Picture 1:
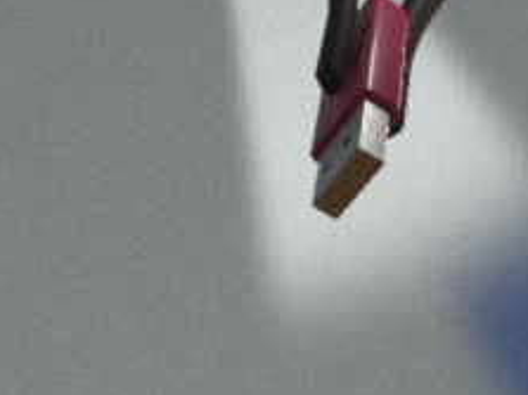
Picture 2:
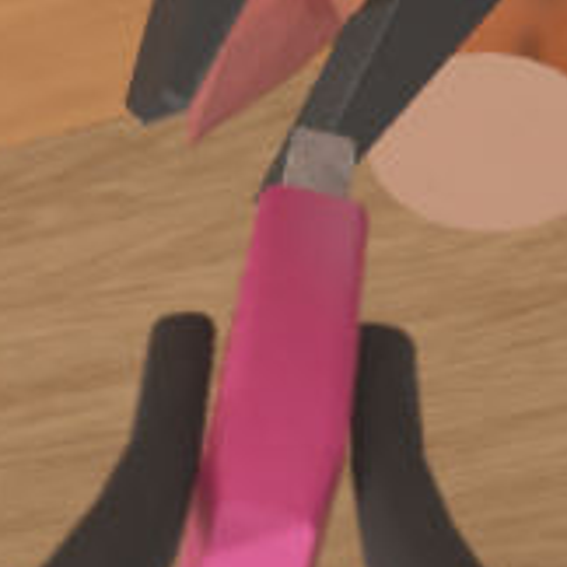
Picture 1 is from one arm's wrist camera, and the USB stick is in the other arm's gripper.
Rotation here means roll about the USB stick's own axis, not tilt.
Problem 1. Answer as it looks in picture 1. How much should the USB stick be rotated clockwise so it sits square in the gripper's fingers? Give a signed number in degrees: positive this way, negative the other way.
10

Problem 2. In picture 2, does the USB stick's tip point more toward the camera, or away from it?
away

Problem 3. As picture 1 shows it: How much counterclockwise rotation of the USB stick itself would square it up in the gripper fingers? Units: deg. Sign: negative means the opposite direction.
-10

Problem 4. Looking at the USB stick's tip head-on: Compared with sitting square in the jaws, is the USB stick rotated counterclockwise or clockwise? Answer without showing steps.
counterclockwise

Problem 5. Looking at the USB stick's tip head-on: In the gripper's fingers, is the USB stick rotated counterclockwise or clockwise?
counterclockwise

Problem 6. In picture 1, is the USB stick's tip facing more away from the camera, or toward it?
toward
